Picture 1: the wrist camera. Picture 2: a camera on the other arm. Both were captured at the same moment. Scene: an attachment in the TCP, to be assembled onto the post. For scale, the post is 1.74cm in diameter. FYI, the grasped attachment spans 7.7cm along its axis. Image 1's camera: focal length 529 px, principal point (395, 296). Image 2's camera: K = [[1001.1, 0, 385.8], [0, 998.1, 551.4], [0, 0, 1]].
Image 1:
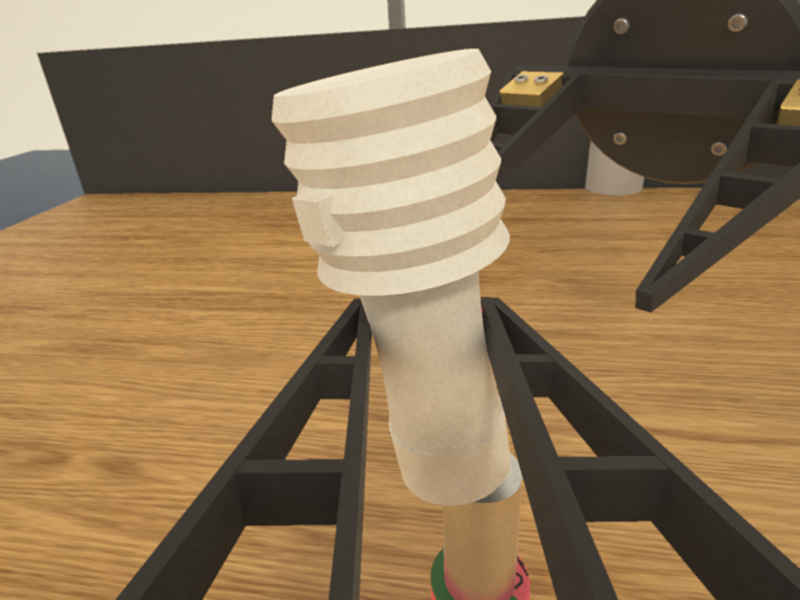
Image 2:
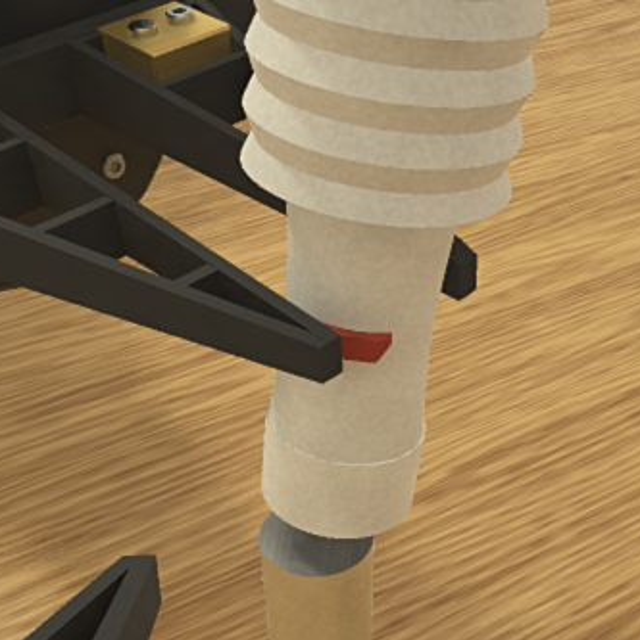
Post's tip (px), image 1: (481, 470)
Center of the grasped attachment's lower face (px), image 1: (455, 462)
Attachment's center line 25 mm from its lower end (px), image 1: (435, 364)
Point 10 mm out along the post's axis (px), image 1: (482, 435)
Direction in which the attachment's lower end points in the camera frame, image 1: [0.20, 0.88, 0.44]
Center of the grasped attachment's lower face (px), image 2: (337, 491)
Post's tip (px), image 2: (316, 535)
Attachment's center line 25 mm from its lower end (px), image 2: (355, 345)
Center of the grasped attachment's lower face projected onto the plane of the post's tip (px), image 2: (337, 512)
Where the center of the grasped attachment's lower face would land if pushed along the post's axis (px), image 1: (455, 477)
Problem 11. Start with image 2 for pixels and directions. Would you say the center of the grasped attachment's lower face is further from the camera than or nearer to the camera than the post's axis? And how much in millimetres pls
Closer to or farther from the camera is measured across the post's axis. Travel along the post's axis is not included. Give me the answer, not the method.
5.0 mm further
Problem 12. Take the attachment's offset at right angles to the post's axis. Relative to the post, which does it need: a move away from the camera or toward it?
toward
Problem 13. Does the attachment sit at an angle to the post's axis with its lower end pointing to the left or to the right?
Left
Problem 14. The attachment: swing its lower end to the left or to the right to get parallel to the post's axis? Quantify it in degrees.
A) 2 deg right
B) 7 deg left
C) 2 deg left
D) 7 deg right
D
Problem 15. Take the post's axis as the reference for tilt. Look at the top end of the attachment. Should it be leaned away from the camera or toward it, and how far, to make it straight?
Toward the camera, 5 degrees
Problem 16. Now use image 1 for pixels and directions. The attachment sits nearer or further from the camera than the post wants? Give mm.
Nearer, 2.3 mm.
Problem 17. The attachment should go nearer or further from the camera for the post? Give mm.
Further, 2.3 mm.
